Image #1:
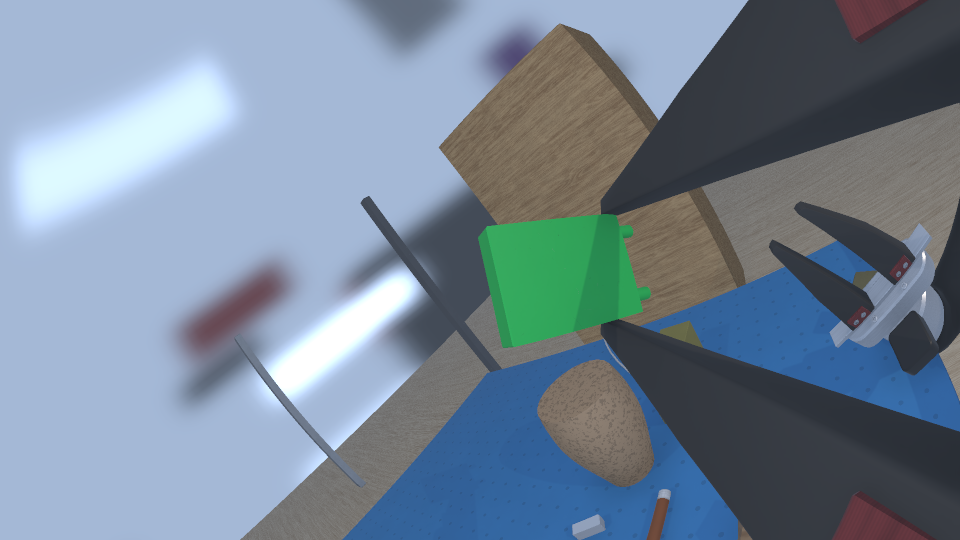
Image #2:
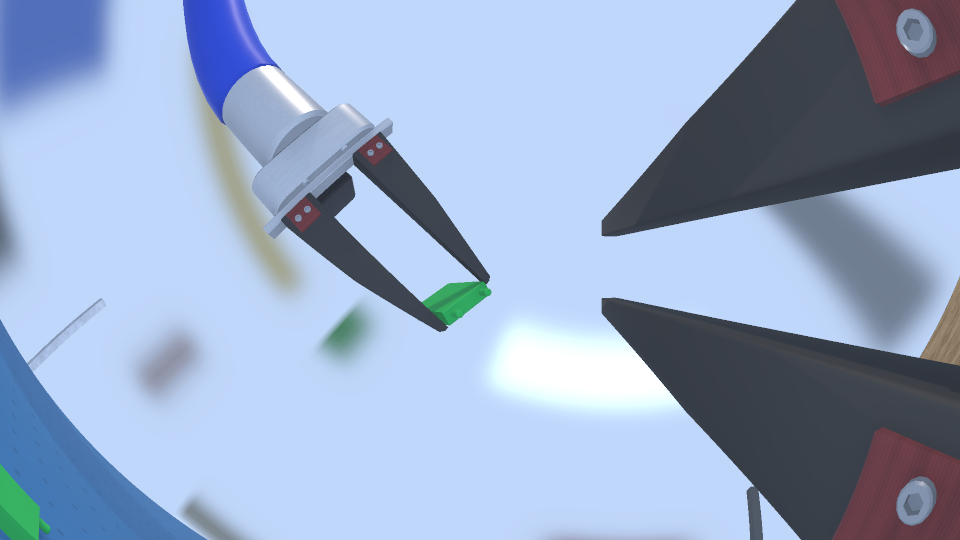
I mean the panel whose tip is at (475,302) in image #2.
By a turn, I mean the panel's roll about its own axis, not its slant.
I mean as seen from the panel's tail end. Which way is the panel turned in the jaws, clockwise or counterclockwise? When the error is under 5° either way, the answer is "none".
Counterclockwise
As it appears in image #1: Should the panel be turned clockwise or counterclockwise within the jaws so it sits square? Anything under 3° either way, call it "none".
Clockwise
